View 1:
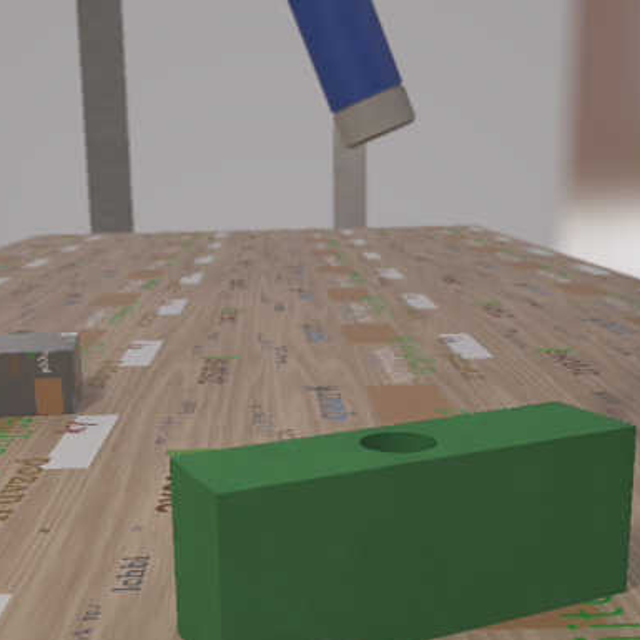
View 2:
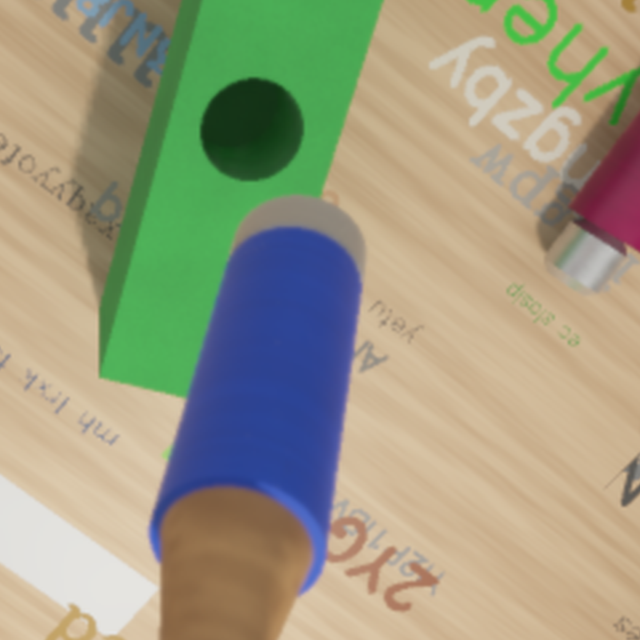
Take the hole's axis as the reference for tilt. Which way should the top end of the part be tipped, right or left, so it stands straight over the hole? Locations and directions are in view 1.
It should be tipped right.
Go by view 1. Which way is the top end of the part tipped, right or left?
It's tipped left.
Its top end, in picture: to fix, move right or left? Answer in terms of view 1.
right
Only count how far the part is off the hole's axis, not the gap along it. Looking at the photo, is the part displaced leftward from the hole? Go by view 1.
Yes
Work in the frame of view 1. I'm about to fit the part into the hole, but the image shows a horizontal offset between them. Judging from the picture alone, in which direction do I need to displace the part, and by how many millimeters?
Right, 4 mm.
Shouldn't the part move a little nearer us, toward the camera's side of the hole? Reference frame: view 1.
No
